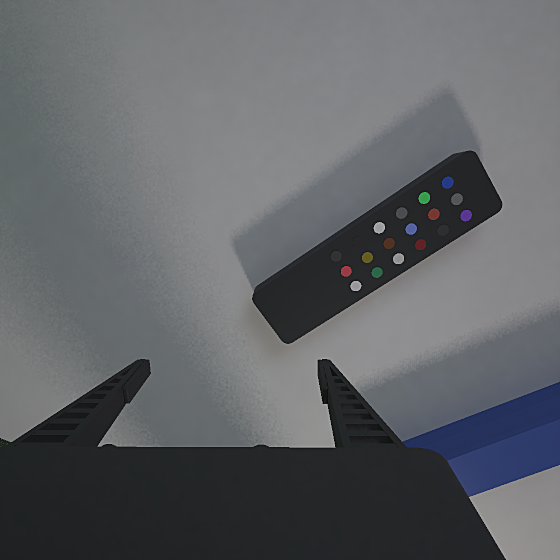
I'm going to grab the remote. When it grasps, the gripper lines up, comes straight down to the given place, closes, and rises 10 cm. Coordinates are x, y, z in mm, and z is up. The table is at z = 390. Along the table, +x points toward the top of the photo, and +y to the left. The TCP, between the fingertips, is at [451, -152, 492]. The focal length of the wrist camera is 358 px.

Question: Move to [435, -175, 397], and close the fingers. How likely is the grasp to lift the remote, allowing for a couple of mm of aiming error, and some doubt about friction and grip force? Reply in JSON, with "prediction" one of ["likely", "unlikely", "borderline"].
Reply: {"prediction": "unlikely"}

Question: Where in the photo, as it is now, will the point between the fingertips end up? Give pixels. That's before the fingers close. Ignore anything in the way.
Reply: [286, 323]

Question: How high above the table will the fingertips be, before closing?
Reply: 7 mm
